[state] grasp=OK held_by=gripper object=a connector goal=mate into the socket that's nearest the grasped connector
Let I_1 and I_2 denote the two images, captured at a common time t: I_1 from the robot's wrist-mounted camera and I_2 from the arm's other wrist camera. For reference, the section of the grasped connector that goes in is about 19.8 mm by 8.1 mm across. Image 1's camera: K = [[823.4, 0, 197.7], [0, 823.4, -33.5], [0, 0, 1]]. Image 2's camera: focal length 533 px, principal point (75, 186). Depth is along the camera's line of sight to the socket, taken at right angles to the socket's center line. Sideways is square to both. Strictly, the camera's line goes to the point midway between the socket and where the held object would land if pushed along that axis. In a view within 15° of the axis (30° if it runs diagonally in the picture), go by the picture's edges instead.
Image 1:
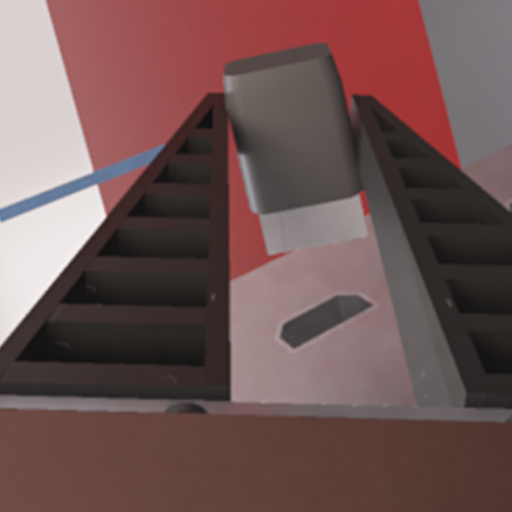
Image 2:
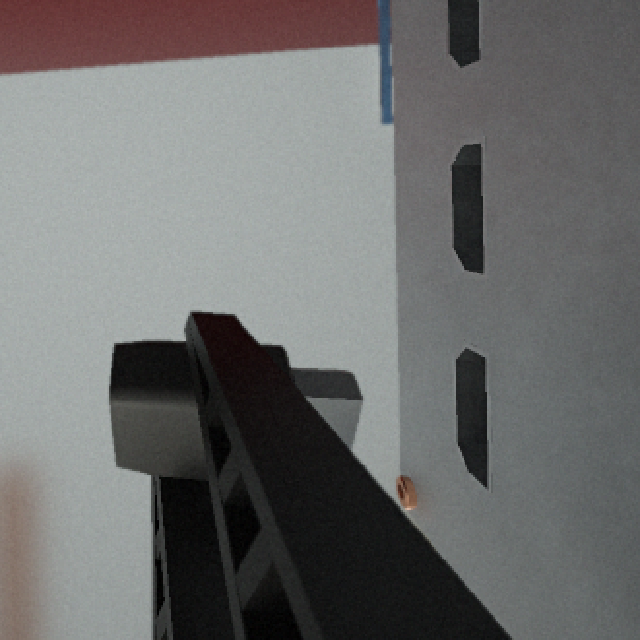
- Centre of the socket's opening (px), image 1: (322, 317)
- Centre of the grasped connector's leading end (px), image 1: (316, 236)
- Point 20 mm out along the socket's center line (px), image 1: (304, 230)
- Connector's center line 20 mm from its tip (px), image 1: (295, 142)
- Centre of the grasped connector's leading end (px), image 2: (347, 420)
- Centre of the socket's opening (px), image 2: (471, 411)
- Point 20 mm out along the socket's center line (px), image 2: (340, 406)
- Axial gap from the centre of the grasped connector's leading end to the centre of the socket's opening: 20.5 mm
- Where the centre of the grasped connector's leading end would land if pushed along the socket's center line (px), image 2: (488, 427)
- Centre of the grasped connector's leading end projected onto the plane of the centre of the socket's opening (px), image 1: (335, 328)

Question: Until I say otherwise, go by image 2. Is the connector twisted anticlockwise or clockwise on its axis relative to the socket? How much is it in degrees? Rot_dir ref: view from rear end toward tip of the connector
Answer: 30 degrees clockwise

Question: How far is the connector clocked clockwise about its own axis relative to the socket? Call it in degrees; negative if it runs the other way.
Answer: 30

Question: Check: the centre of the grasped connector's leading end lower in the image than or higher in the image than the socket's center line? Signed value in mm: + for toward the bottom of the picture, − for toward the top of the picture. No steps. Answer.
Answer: 2.1

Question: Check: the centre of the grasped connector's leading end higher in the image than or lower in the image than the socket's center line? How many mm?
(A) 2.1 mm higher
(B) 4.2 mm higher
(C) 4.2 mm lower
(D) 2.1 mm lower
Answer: D

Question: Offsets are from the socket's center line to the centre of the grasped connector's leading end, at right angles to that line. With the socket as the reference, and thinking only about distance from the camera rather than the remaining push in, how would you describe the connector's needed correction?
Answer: Further from the camera

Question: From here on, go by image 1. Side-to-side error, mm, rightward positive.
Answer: 2.1 mm

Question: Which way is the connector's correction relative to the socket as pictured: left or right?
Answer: Left
